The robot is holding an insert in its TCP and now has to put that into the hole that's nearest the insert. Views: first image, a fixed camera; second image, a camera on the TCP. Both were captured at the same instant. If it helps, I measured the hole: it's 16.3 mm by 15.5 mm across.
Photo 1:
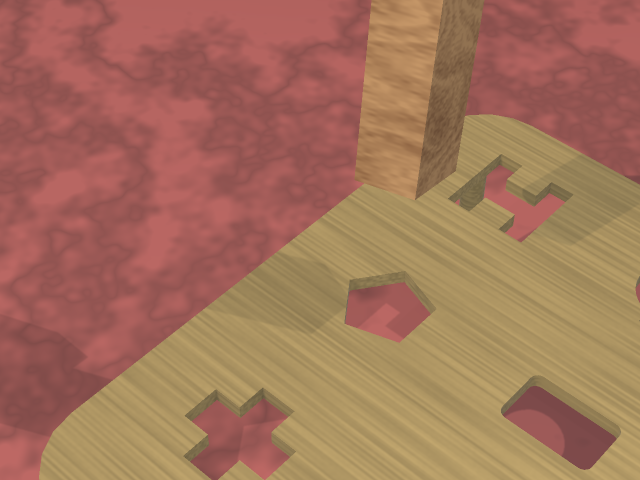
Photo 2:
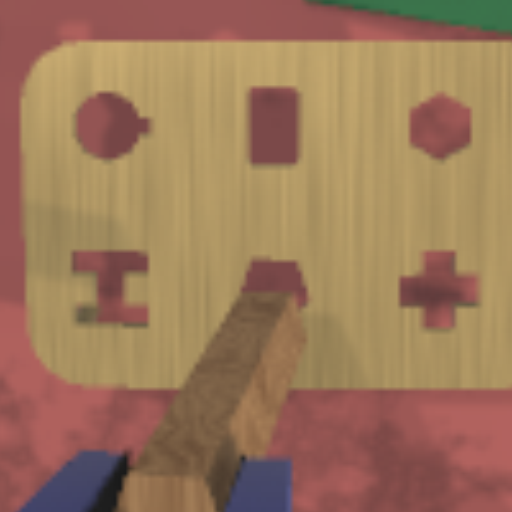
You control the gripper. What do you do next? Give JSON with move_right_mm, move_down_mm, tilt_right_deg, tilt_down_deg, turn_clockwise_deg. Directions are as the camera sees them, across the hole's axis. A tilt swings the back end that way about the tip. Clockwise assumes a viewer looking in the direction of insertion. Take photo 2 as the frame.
{"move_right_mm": 0.0, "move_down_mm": 1.0, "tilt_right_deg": 5, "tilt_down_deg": 0, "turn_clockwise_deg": -1}

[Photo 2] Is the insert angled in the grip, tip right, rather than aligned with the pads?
yes
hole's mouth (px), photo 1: (387, 304)
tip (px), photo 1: (401, 164)
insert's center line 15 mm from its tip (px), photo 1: (411, 84)
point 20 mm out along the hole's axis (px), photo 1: (392, 223)
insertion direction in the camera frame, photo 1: [0.00, 0.69, 0.73]
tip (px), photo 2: (267, 324)
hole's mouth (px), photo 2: (274, 290)
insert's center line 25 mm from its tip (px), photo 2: (249, 360)
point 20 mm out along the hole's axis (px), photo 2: (270, 313)
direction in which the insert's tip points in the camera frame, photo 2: [0.06, -0.10, 0.99]
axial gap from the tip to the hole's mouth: 0.0335 m
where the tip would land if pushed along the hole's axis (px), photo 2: (274, 286)
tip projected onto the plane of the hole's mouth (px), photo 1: (391, 307)
